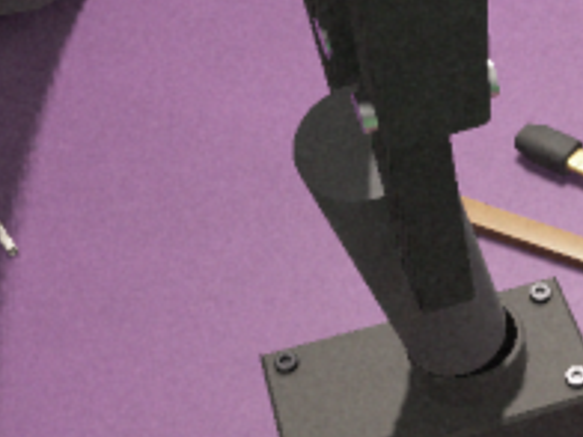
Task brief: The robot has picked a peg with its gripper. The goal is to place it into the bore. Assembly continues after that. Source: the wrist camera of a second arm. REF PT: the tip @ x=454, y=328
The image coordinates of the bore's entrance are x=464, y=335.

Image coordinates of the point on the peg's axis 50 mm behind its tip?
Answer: x=383, y=182
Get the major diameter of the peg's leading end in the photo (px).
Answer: 104 px
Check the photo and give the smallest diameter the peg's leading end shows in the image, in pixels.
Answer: 91 px
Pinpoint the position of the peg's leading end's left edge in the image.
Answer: x=404, y=340
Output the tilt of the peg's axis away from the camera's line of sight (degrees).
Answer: 31 degrees
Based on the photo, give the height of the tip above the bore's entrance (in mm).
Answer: 4.6 mm
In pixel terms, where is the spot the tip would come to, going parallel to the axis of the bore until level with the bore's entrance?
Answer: x=457, y=342
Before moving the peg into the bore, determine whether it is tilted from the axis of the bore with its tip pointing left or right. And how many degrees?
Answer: Right, 7 degrees
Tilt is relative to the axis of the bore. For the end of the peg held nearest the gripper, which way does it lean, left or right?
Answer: left
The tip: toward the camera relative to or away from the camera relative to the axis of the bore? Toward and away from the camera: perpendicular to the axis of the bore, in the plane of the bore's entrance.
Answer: Toward
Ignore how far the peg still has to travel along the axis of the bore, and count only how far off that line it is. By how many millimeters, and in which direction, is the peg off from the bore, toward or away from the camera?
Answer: 1.7 mm toward the camera
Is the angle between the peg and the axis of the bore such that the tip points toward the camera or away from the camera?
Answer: Away
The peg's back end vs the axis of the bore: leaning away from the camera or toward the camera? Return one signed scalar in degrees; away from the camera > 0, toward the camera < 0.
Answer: -11
